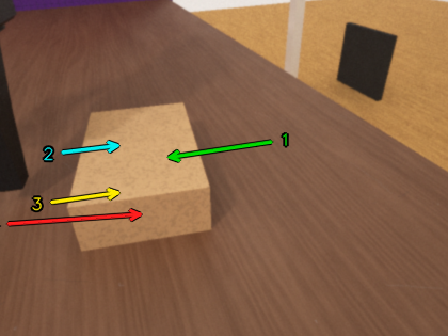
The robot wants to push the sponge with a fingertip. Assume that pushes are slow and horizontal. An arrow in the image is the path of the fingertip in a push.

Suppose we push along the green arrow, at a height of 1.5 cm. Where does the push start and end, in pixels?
From (270, 141) to (169, 157)

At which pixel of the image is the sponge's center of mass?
(142, 162)

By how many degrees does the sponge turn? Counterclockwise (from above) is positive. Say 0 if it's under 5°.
0
